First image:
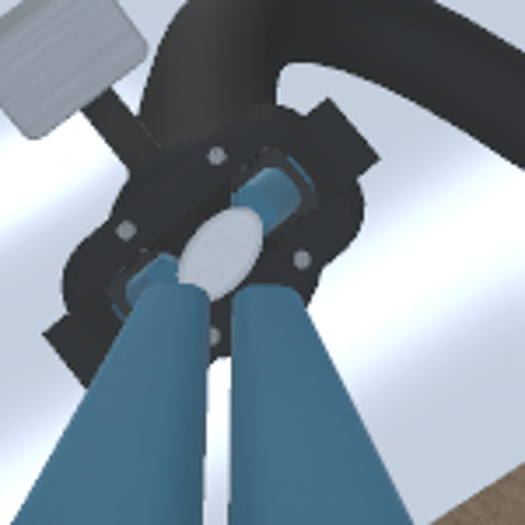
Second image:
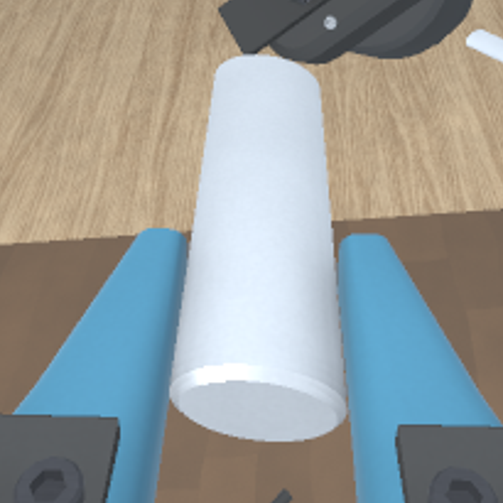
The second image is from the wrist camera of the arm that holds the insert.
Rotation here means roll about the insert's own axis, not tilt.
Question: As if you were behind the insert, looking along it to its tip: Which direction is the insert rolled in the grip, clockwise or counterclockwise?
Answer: clockwise
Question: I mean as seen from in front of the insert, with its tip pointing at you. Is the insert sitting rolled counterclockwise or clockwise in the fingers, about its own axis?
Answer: counterclockwise
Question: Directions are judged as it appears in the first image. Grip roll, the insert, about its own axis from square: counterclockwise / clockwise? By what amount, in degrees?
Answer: 11.1° counterclockwise
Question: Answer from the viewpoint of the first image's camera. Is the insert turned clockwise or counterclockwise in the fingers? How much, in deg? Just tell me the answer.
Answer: 11.1° counterclockwise
